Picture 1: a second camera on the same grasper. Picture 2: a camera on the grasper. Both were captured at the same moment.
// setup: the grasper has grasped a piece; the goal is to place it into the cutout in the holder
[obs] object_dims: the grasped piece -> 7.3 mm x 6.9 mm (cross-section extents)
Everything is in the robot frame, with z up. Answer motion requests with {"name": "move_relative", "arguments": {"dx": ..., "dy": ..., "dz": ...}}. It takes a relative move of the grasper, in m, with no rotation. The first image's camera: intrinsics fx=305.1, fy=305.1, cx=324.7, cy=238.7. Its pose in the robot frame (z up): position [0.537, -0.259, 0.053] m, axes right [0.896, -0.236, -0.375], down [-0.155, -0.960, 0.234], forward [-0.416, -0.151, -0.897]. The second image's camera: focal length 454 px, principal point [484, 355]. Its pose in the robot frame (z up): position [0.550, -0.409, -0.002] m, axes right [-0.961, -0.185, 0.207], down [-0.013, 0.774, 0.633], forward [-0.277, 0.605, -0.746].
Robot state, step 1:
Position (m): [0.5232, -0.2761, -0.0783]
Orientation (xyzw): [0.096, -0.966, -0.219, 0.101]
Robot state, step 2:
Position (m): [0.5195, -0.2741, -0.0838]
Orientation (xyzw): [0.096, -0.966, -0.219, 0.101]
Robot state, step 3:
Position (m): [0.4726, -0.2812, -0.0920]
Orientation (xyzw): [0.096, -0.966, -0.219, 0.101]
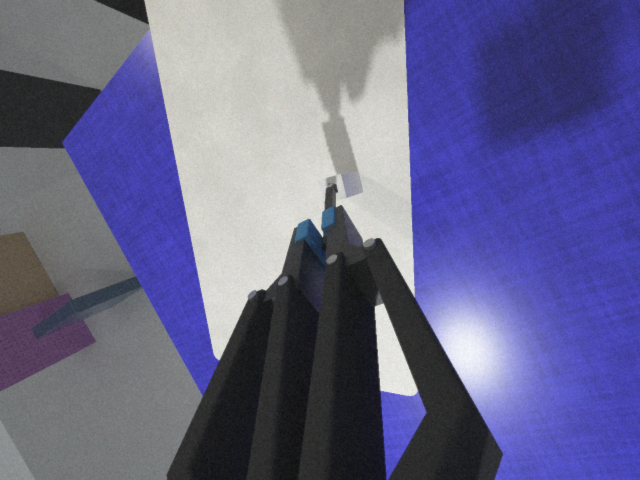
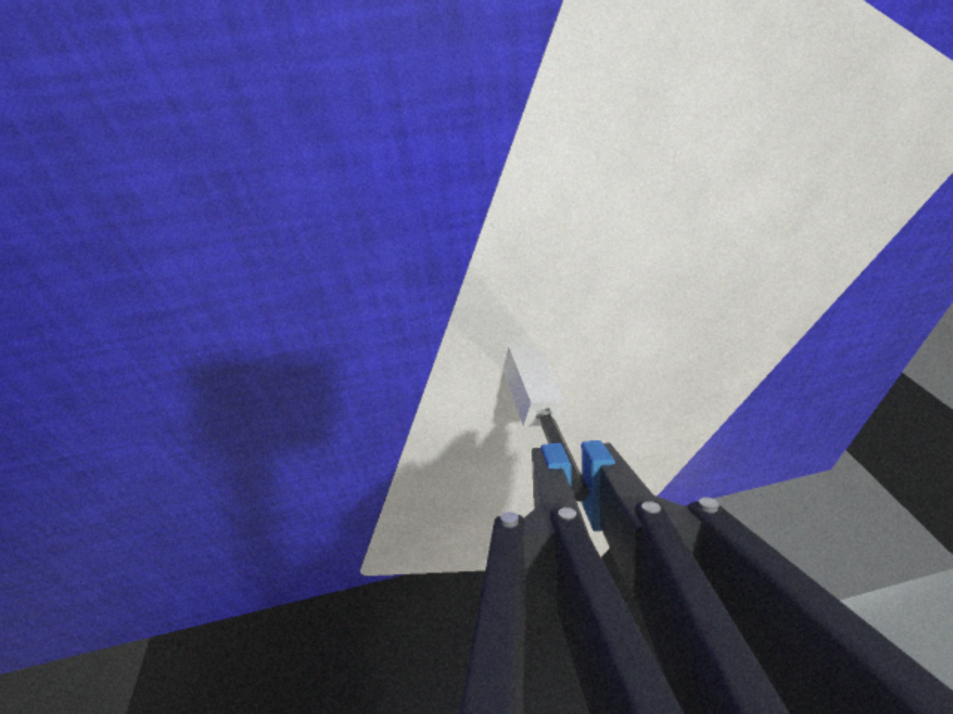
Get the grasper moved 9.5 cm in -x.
{"name": "move_relative", "arguments": {"dx": -0.0950, "dy": 0.0000, "dz": 0.0000}}
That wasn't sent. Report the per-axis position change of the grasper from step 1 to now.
[-0.0506, -0.0051, -0.0137]
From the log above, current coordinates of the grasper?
[0.4726, -0.2812, -0.0920]
